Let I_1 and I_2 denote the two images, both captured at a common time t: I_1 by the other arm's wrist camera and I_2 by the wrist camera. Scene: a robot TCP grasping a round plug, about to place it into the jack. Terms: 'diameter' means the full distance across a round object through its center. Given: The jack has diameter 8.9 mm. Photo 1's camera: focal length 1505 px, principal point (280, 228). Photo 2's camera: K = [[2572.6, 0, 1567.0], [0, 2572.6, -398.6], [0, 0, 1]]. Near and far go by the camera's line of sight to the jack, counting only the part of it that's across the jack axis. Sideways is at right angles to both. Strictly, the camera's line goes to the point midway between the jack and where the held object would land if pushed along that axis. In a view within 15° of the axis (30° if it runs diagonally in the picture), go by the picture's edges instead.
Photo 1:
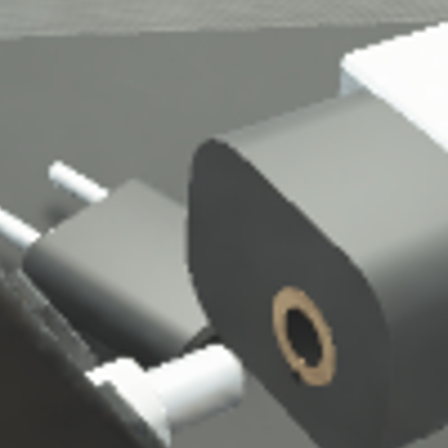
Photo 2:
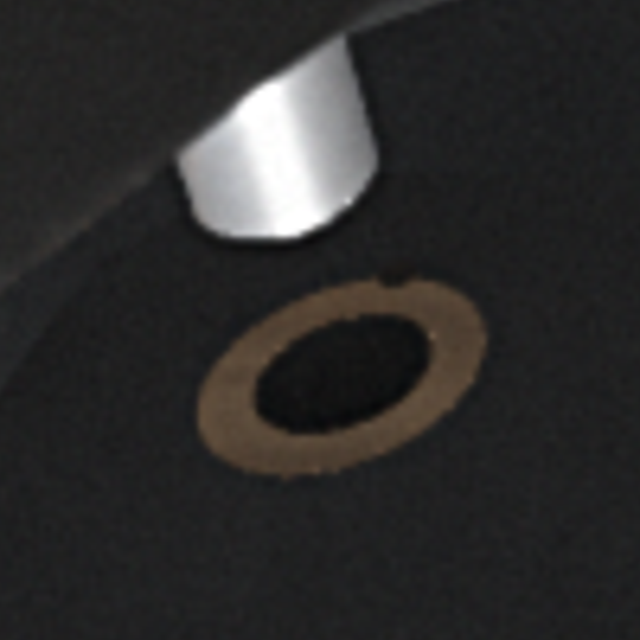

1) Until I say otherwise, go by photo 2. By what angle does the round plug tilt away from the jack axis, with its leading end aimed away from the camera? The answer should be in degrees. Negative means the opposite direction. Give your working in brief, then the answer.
If it were straight, the round plug would be seen about 53° from end-on
It's seen about 53° from end-on
Its tail end leans 53 - 53 = 0°
Final answer: 0
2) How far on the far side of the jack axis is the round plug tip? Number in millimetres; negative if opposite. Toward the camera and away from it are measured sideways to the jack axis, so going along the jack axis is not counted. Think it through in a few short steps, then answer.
Photo 2: leading end at (292, 197), jack at (344, 372)
Photo 1: leading end at (233, 372), jack at (303, 337)
Let g be the gap along the axis, d the offset away from photo 2's camera, and s the offset to the right in photo 2
s ≈ 0.1 mm
In photo 2 it looks 9.3 mm out along the axis: 0.76 g + 0.65 d = 9.3
In photo 1 it looks 0.7 mm across the axis (down is positive): 0.95 d - 0.31 s = 0.7
Solving: g = 11.6 mm, d = 0.8 mm
Final answer: 0.8
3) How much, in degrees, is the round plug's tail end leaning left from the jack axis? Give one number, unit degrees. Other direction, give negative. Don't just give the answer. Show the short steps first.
Leading end at (292, 197)
10 mm back along its center line: (244, 41)
If it were straight, that would be at (244, 41)
The difference has a component of 0.0 px right
At about 23.05 px/mm, that's 0.0 / 23.05 = 0.0 mm
Its tail end leans asin(0.0 / 10) = 0° that way
Final answer: 0
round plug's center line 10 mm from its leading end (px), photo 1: (168, 400)
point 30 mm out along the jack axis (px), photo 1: (109, 419)
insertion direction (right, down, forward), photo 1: [0.82, -0.31, 0.49]
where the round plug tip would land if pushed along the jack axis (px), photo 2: (343, 363)
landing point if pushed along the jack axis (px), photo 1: (304, 342)
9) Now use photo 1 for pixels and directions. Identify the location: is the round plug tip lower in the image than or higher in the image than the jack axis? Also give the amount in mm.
lower, 0.7 mm
